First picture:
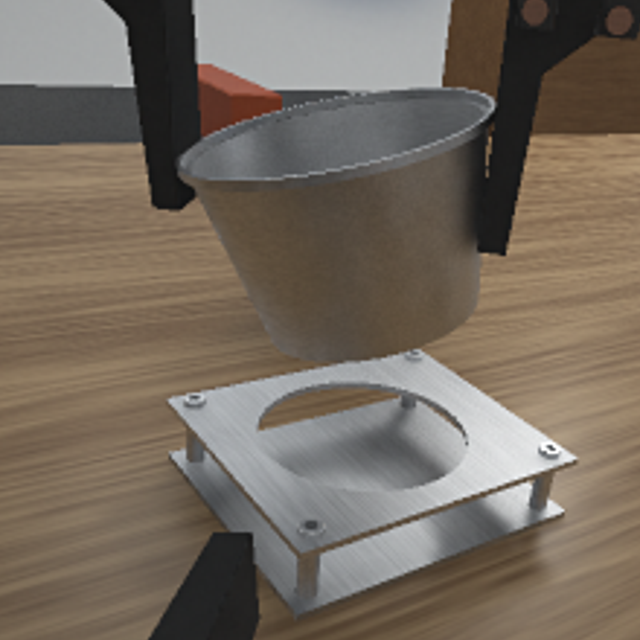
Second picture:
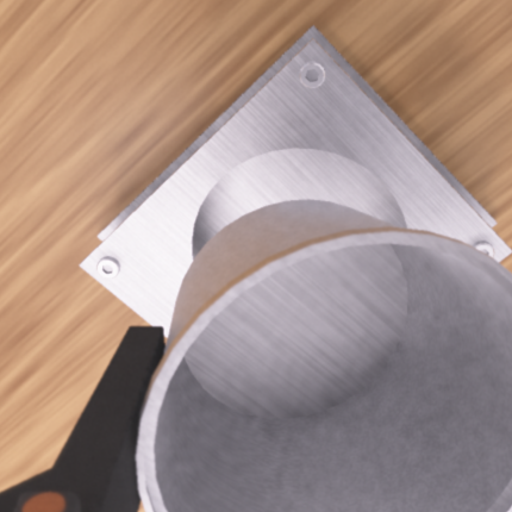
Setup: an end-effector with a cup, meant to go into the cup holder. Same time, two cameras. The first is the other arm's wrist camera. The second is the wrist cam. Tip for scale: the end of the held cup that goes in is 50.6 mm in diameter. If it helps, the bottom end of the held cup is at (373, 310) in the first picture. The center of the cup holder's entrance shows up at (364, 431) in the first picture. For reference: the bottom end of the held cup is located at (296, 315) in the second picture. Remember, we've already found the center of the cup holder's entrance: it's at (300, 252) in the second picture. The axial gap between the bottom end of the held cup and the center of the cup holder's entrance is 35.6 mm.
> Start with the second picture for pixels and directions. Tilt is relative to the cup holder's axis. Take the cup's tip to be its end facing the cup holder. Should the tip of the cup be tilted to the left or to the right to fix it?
The tip should be tilted to the right.
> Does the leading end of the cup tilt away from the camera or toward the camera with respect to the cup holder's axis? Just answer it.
Away
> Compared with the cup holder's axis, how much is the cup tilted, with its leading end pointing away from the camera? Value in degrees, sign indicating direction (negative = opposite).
5
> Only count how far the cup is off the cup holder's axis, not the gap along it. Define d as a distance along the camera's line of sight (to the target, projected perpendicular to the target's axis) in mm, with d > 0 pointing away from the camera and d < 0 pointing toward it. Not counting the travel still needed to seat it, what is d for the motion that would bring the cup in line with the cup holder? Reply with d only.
3.3
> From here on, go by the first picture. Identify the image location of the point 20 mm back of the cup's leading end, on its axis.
(357, 230)
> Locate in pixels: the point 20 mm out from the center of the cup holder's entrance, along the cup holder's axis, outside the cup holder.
(370, 363)
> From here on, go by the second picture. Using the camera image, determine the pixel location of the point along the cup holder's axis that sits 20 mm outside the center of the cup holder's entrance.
(298, 291)
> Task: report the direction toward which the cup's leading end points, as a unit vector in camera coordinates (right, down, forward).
[-0.24, -0.34, 0.91]
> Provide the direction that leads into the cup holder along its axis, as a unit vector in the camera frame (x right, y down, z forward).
[0.02, -0.42, 0.91]
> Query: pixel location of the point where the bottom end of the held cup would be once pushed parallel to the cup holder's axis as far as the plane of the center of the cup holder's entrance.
(299, 240)
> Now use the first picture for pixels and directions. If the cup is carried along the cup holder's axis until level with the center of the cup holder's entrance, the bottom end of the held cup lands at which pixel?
(362, 437)
